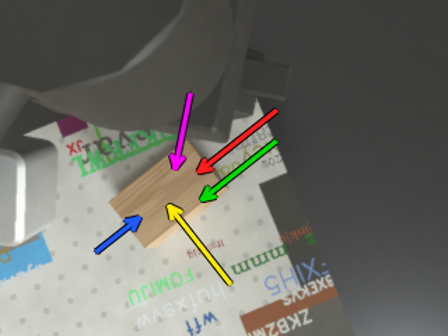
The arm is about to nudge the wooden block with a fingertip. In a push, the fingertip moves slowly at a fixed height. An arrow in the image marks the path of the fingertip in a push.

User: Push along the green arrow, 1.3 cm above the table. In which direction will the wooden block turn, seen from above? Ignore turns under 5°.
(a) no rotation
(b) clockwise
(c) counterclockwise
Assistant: b
